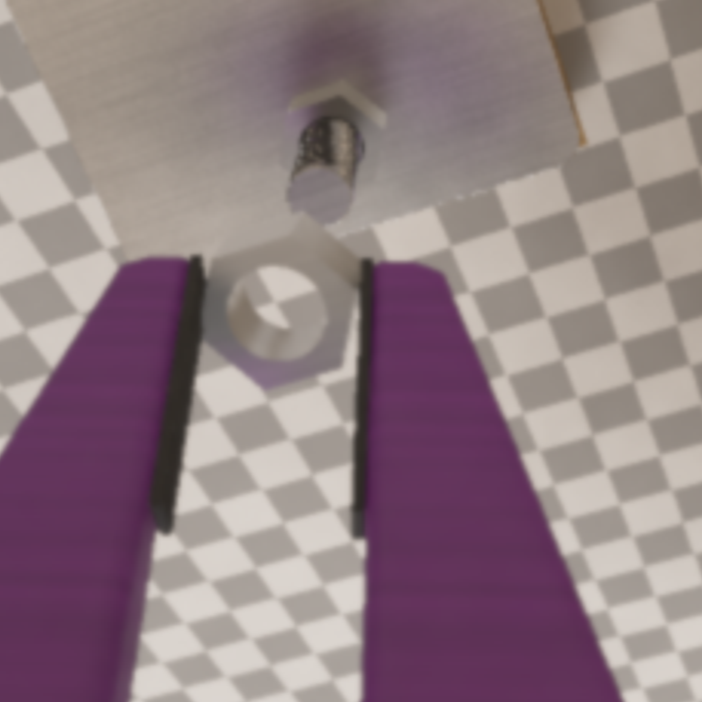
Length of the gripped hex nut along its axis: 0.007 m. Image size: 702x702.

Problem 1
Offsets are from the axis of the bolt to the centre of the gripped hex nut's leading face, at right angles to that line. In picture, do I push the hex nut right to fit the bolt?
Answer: Yes
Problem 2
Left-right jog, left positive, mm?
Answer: -0.7 mm
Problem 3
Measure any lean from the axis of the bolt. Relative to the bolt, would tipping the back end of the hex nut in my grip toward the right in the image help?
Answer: Yes
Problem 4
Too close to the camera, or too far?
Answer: Too close.
